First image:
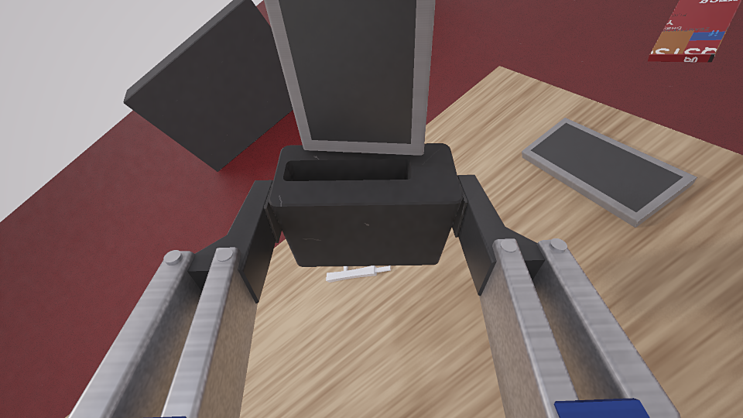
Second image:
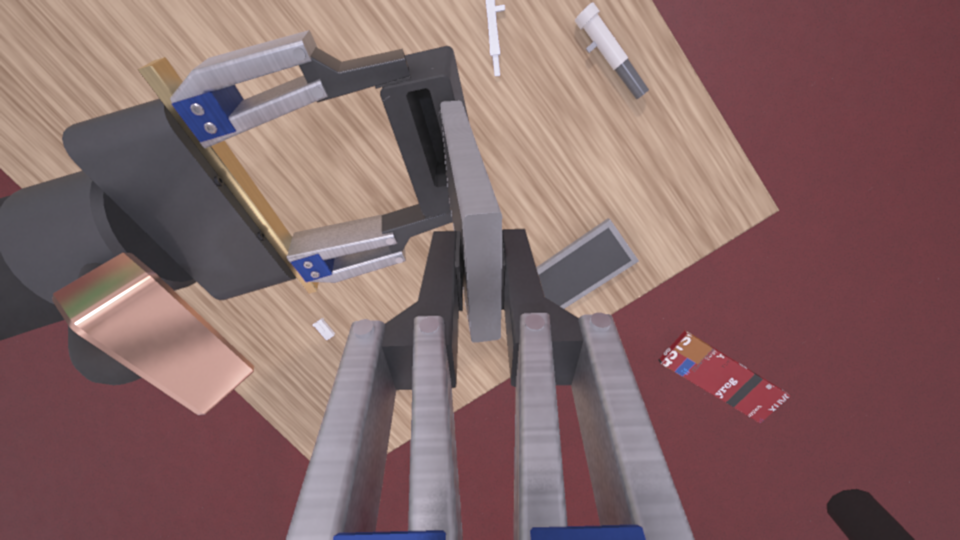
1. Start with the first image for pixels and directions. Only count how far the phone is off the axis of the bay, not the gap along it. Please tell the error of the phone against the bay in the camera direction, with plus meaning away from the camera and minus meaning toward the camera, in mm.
+9.5 mm
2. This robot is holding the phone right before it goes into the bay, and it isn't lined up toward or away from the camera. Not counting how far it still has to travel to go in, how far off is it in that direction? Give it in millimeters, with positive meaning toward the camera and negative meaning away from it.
-9.5 mm
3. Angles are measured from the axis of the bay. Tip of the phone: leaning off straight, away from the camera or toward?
Toward
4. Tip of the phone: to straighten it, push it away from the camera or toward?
Away
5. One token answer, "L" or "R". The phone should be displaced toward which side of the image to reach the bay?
L
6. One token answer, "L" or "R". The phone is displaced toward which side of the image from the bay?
R
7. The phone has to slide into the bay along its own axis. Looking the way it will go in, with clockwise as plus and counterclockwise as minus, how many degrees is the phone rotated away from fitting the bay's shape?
+10°
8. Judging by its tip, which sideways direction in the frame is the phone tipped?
Right
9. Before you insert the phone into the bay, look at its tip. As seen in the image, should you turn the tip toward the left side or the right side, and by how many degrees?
The left side, 3 degrees
